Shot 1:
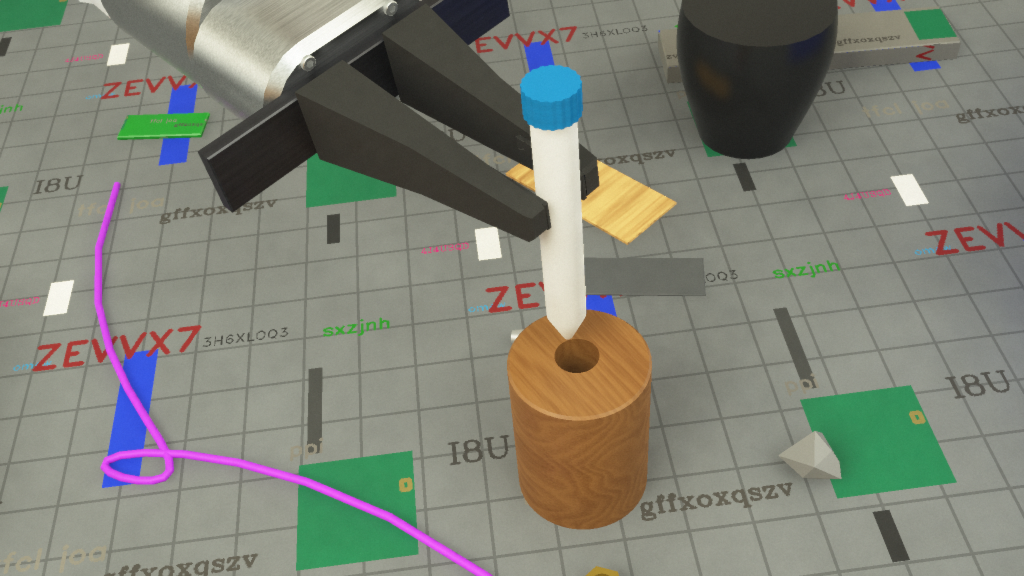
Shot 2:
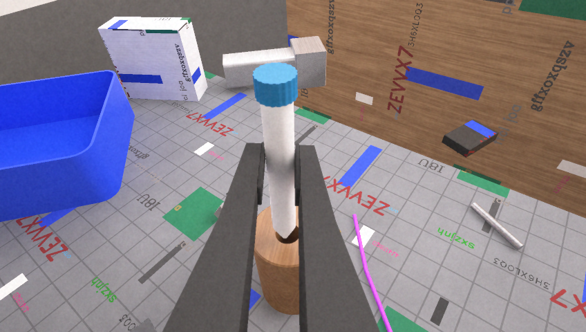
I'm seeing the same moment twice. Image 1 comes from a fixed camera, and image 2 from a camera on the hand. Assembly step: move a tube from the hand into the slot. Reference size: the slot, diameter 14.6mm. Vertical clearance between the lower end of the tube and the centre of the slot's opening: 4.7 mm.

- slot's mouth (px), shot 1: (576, 355)
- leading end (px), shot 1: (567, 335)
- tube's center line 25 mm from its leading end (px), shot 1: (564, 283)
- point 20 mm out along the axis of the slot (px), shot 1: (575, 314)
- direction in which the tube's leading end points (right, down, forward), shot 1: [0.09, 0.68, 0.73]
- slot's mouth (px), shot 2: (287, 233)
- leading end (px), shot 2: (284, 236)
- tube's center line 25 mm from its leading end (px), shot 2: (283, 208)
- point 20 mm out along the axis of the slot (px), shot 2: (285, 211)
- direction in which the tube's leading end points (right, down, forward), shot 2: [0.02, 0.72, 0.69]
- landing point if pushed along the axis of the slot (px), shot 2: (285, 240)
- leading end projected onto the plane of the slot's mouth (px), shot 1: (568, 345)

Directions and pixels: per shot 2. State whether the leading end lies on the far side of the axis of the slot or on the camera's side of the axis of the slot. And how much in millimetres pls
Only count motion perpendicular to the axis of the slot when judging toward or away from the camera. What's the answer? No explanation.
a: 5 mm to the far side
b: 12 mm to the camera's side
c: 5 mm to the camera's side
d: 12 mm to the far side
c

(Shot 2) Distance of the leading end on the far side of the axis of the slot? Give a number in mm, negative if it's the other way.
-5
